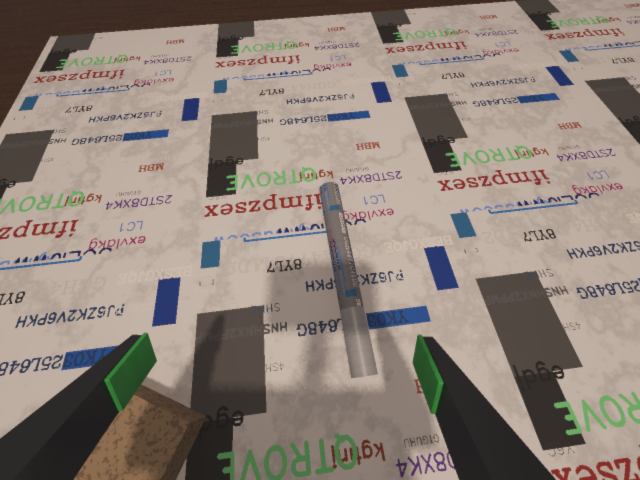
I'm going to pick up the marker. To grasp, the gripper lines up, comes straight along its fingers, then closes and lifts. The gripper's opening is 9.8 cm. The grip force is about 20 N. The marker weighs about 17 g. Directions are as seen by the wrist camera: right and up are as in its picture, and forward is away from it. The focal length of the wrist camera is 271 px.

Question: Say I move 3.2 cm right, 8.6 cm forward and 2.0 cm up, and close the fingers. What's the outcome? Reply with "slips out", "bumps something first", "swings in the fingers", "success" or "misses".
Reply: success

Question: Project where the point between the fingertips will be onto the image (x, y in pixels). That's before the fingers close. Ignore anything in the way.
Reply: [347, 268]

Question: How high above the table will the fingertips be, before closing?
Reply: 1.3 cm

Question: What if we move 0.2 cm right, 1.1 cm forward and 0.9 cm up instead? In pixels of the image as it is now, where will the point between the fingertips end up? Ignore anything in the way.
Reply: [290, 314]

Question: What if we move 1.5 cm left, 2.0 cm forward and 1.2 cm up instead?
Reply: [255, 302]
